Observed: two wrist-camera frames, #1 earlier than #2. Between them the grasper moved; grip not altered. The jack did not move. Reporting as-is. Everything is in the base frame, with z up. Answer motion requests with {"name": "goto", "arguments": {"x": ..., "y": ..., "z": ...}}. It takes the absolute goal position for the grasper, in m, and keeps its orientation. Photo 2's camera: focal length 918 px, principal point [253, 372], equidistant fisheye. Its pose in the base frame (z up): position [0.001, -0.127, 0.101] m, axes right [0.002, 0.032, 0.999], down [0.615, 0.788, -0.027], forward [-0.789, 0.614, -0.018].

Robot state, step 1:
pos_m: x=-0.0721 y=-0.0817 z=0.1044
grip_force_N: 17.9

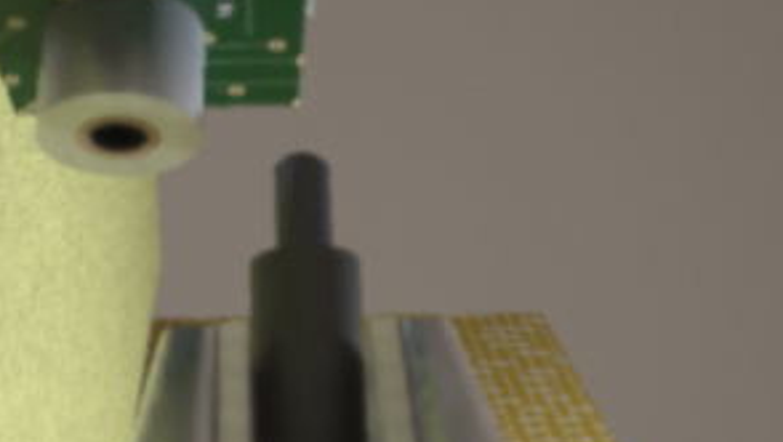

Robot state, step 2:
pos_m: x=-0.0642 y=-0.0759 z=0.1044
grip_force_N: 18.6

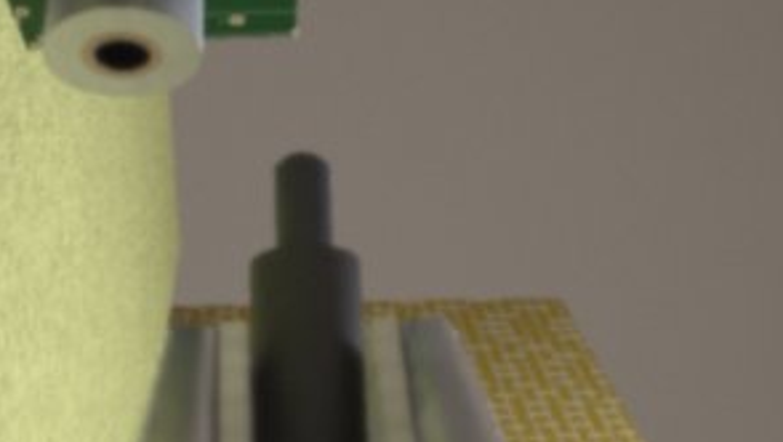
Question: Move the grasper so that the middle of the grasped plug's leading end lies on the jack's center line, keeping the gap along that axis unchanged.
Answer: {"name": "goto", "arguments": {"x": -0.0610, "y": -0.0801, "z": 0.0871}}
